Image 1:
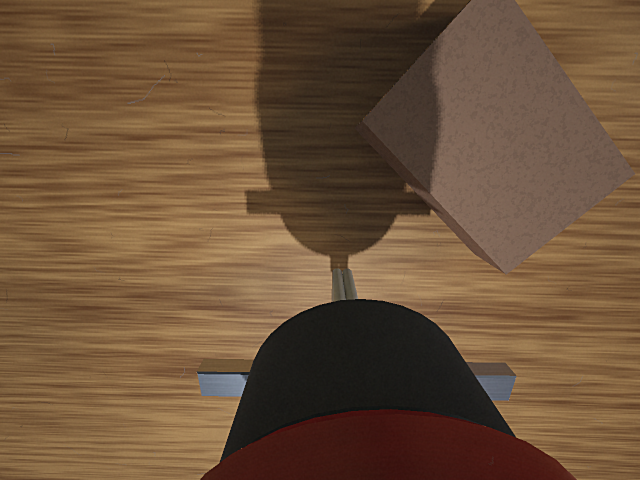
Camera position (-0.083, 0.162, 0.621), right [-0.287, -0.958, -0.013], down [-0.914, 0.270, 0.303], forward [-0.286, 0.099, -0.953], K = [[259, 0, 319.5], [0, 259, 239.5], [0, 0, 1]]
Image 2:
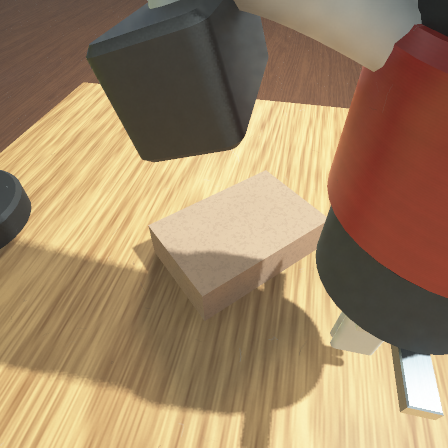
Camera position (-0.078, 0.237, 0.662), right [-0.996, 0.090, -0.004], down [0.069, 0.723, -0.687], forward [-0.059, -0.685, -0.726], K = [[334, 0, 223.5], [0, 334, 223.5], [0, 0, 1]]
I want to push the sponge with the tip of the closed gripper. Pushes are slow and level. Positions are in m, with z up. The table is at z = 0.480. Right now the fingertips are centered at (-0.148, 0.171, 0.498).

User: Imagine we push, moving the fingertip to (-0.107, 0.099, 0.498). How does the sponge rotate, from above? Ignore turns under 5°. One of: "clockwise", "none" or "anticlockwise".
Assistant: none

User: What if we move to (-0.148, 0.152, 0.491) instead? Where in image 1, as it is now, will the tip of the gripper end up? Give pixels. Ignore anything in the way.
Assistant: (373, 270)

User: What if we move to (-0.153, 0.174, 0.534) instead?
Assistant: (342, 341)
